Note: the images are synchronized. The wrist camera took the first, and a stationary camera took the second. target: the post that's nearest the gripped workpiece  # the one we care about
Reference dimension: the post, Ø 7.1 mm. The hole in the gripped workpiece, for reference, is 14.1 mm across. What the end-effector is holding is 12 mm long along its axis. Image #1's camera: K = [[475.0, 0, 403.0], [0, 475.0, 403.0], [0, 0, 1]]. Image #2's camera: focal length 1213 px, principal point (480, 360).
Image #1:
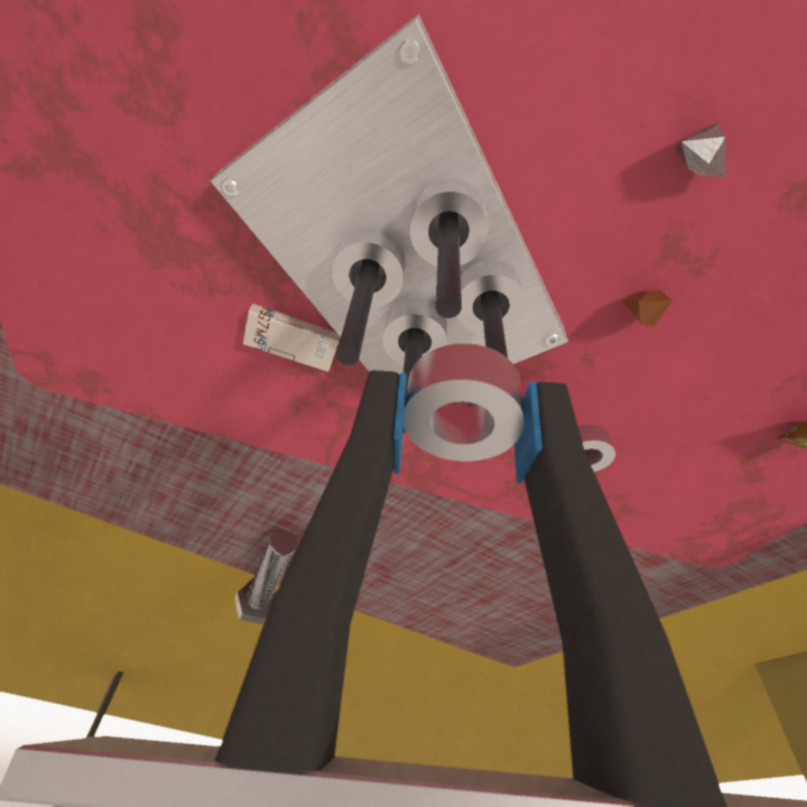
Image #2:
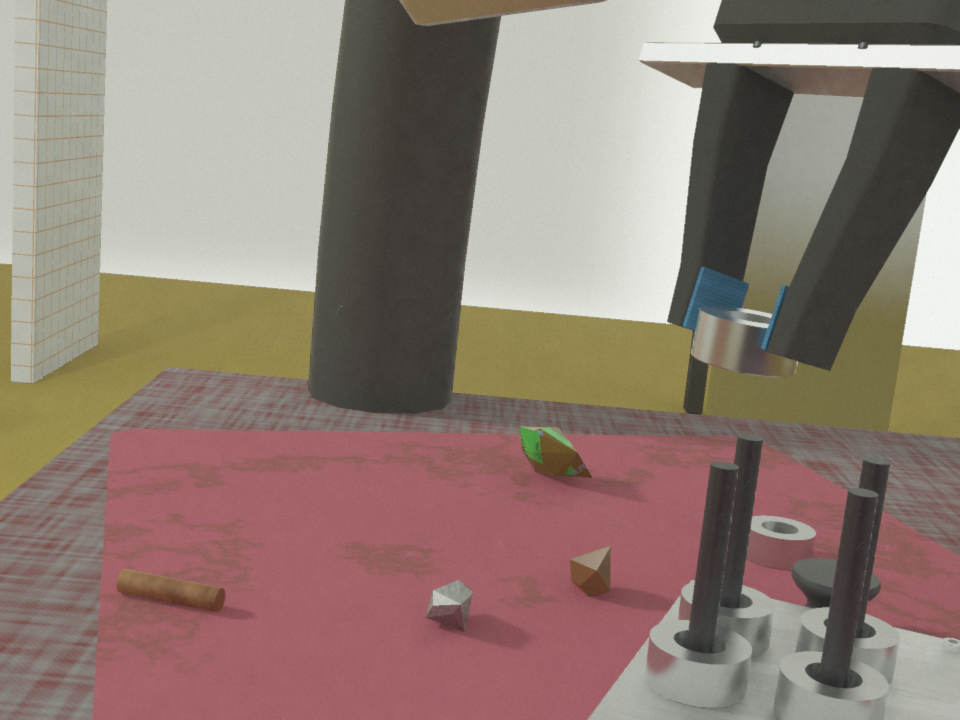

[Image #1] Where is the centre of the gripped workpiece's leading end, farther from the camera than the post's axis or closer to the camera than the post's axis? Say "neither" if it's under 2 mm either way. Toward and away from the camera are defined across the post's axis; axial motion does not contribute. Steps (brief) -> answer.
Image #1: leading end at (463, 386), post at (448, 307)
Image #2: leading end at (742, 363), post at (724, 465)
Let g be the gap along the axis, d the offset away from image #1's camera, and s the offset to the right in image #1
s ≈ 3.4 mm
In image #1 it looks 18.7 mm out along the axis: 0.53 g + 0.85 d - 0.02 s = 18.7
In image #2 it looks 26.3 mm out along the axis: 0.96 g + 0.21 d + 0.16 s = 26.3
Solving: g = 25.5 mm, d = 6.2 mm
Final answer: farther

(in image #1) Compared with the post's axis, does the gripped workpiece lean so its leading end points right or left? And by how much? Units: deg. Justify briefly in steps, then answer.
Leading end at (463, 386)
10 mm back along its center line: (462, 417)
If it were straight, that would be at (464, 416)
The difference has a component of 2.2 px left
At about 4.51 px/mm, that's 2.2 / 4.51 = 0.5 mm
Its back end leans asin(0.5 / 10) = 3° that way, so its leading end points right
Final answer: right, 3°

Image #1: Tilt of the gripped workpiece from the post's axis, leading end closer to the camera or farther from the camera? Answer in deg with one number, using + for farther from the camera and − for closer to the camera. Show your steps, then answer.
Leading end at (463, 386)
10 mm back along its center line: (462, 417)
If it were straight, that would be at (464, 416)
The difference has a component of 1.2 px farther from the camera
At about 3.17 px/mm, that's 1.2 / 3.17 = 0.4 mm
Its back end leans asin(0.4 / 10) = 2° that way, so its leading end points closer to the camera
Final answer: -2
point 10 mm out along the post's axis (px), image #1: (448, 328)
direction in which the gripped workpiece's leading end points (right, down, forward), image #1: [0.11, -0.71, 0.69]
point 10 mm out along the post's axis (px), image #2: (729, 427)
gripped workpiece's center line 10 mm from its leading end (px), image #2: (750, 325)
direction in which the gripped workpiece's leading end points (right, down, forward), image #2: [-0.15, 0.97, 0.22]
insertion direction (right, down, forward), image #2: [-0.09, 0.98, 0.20]
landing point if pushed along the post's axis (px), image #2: (729, 458)
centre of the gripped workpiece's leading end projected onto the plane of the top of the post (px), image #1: (461, 326)

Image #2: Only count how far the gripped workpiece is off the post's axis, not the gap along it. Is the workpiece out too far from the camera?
Yes
